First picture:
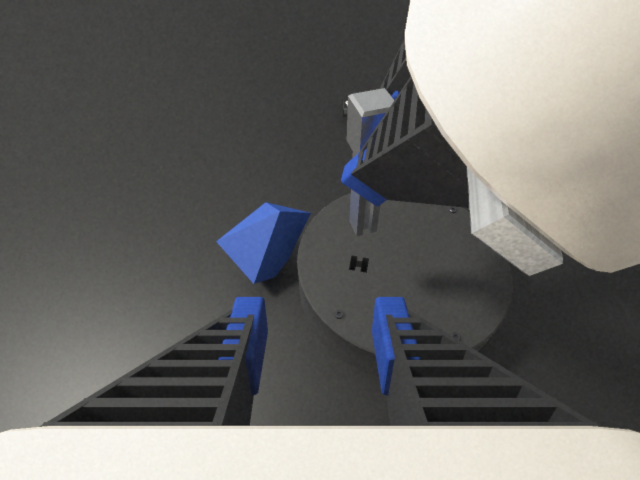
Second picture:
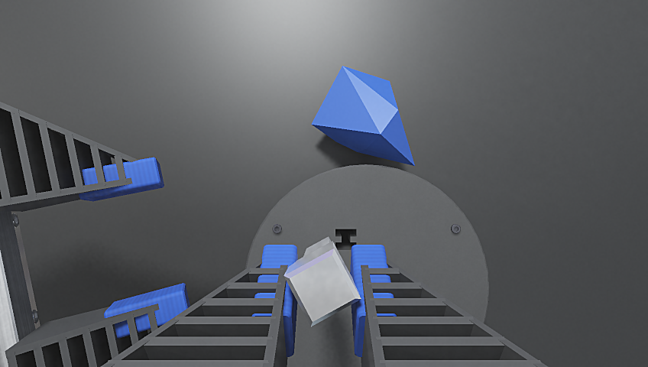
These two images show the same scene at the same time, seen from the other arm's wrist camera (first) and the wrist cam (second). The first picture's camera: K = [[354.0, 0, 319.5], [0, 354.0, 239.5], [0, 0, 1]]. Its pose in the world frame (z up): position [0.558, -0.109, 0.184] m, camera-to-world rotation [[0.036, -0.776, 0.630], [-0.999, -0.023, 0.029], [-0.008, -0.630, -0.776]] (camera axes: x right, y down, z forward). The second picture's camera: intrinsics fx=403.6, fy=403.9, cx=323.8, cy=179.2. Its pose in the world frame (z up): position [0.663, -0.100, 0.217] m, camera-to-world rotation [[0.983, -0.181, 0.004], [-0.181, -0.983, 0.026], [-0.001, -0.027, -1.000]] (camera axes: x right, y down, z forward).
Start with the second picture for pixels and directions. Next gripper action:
Turn the held object 28 degrees clockwise, as seen from its back end. Shift the held object 10.4 mm right. Then slide it straight in.
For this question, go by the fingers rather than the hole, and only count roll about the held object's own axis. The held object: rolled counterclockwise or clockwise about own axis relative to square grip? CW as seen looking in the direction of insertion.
Counterclockwise
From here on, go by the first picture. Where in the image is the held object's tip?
(362, 227)
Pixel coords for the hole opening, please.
(359, 263)
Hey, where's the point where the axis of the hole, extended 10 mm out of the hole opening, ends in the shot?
(360, 252)
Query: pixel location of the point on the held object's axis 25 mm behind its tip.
(366, 183)
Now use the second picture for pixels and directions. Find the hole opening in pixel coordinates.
(345, 239)
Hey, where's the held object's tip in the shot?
(323, 253)
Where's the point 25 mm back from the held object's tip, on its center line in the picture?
(323, 264)
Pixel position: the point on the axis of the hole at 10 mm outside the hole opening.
(347, 242)
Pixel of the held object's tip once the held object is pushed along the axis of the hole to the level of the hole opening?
(323, 239)
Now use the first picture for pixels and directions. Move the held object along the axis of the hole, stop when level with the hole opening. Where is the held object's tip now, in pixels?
(355, 279)
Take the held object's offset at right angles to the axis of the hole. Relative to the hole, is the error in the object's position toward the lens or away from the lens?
Toward the lens
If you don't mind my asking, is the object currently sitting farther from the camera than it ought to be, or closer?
closer
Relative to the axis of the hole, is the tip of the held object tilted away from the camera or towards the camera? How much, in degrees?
0 degrees
